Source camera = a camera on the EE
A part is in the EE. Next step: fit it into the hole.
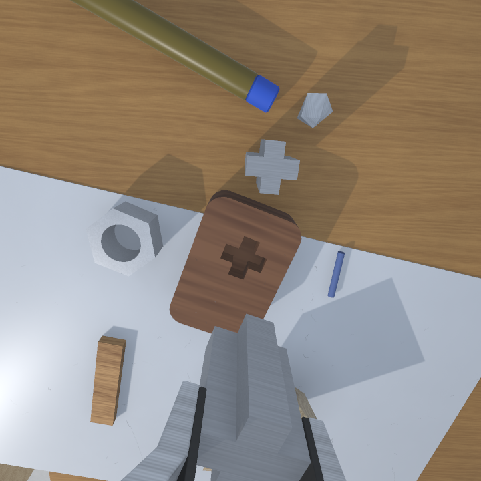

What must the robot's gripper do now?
It's lined up and straight, so push it straight in.
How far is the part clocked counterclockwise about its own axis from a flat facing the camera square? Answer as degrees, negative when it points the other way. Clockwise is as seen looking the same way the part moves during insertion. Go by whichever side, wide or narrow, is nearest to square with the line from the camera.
-22
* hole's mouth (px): (243, 258)
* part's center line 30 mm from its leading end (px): (247, 428)
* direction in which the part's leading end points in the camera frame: [0.00, -0.31, 0.95]
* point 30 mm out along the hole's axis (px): (244, 281)
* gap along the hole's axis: 81.0 mm
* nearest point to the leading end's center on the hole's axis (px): (246, 348)
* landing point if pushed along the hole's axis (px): (243, 258)
